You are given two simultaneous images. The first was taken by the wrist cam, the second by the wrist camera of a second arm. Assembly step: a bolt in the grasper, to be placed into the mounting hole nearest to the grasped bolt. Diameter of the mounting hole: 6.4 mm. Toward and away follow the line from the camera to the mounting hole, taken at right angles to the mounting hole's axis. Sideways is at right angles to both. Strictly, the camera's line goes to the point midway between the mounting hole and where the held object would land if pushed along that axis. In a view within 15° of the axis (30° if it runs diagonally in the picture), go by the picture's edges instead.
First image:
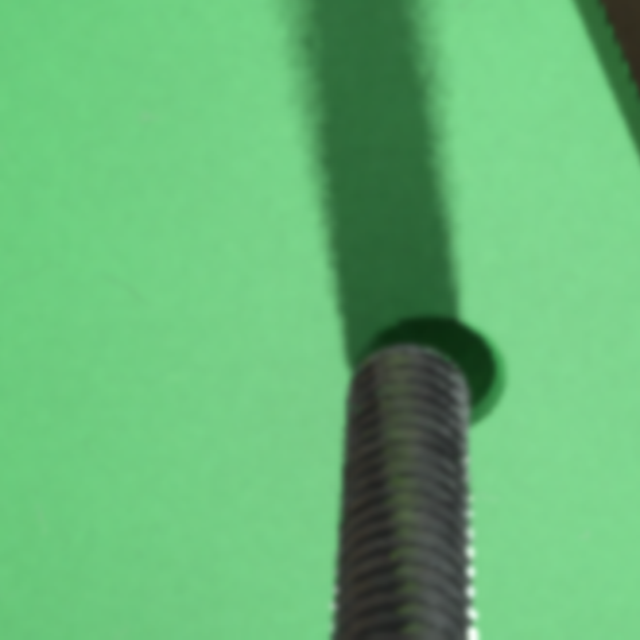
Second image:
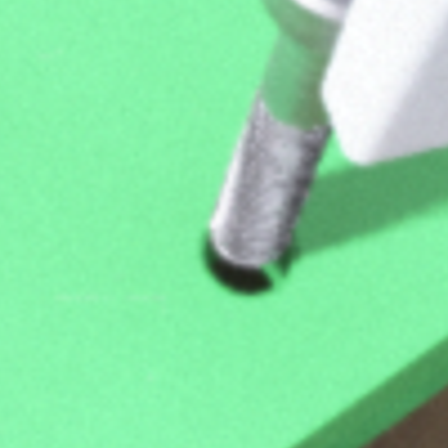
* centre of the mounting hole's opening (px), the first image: (430, 376)
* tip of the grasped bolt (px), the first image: (407, 392)
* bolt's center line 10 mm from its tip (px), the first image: (404, 558)
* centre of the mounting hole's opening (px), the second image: (249, 252)
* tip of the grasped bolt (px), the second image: (249, 231)
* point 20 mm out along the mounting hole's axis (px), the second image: (292, 128)
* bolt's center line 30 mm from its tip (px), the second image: (326, 27)
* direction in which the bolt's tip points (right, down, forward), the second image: [-0.01, 0.42, 0.91]
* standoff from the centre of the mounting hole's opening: 1.2 mm
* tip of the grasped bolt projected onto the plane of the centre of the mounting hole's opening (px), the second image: (246, 238)
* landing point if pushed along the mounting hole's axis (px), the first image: (407, 373)

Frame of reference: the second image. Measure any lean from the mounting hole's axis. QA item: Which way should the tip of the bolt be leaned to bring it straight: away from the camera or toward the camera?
The tip should be leaned 2° away from the camera.

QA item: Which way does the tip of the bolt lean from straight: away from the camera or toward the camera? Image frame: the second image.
The tip leans 2° toward the camera.

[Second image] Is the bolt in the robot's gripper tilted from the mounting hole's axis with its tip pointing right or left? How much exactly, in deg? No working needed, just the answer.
left, 1°

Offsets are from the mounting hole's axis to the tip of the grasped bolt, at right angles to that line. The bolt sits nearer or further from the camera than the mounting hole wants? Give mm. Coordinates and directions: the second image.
Further, 1.0 mm.

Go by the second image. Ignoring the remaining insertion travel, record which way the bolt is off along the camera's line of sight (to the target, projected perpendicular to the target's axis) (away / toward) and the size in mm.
Away, 1.0 mm
